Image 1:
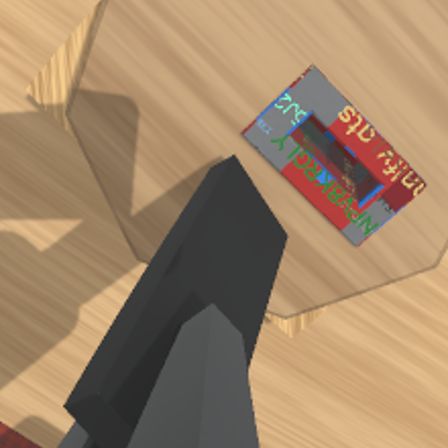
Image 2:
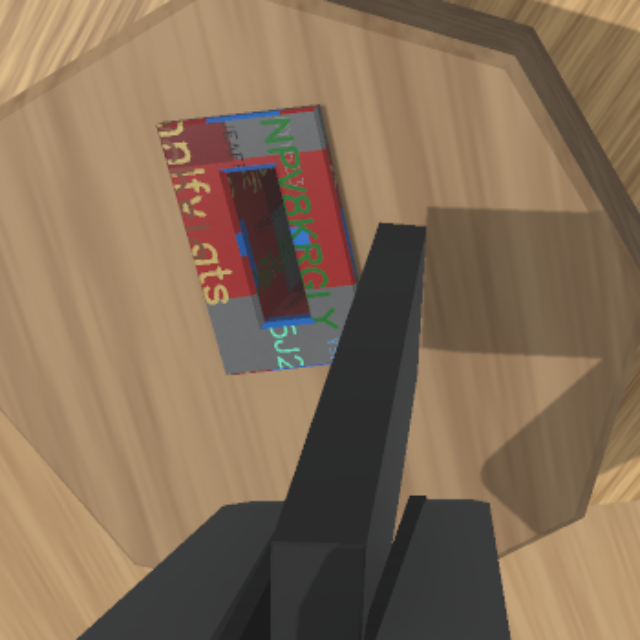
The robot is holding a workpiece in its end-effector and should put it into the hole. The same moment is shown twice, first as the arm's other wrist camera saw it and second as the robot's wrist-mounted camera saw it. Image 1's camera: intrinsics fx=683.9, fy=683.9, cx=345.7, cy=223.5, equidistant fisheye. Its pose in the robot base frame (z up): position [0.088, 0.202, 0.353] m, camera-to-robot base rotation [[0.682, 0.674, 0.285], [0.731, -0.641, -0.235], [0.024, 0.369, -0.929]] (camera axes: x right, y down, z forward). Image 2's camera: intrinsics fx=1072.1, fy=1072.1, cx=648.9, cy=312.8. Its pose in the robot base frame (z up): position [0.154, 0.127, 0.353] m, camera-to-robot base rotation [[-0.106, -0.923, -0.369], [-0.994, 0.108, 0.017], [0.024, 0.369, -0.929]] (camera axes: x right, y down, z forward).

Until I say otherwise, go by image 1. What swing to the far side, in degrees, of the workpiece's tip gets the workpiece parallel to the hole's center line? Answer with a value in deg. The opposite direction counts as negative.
5

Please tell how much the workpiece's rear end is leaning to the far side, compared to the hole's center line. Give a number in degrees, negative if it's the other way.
5

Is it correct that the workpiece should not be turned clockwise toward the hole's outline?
Yes

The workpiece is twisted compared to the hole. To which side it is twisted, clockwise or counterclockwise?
Clockwise

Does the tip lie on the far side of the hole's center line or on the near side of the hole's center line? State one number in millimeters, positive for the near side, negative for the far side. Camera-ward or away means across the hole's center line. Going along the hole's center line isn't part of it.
-9.2

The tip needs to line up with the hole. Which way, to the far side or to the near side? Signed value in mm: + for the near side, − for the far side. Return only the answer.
9.2

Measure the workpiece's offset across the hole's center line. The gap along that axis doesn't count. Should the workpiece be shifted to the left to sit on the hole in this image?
No

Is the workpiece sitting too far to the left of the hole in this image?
Yes

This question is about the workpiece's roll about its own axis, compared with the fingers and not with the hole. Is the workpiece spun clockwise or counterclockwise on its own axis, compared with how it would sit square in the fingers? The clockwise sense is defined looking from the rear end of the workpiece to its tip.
clockwise

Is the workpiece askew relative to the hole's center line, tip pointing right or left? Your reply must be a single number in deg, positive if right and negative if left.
4
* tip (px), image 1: (250, 201)
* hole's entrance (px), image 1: (335, 160)
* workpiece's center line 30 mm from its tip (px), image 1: (214, 280)
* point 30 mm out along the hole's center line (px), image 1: (337, 214)
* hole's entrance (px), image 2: (268, 248)
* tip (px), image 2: (399, 299)
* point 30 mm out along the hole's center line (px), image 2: (177, 341)
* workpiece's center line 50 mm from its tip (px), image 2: (351, 513)
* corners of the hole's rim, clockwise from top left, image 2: (224, 174), (273, 168), (310, 319), (263, 324)
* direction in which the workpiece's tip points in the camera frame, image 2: [-0.14, -0.36, 0.92]
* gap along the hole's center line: 5.8 mm
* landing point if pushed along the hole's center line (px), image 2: (407, 283)
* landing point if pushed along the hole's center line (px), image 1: (253, 192)

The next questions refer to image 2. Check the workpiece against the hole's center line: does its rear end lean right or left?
right

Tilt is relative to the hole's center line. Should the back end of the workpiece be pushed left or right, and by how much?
Left, 7°
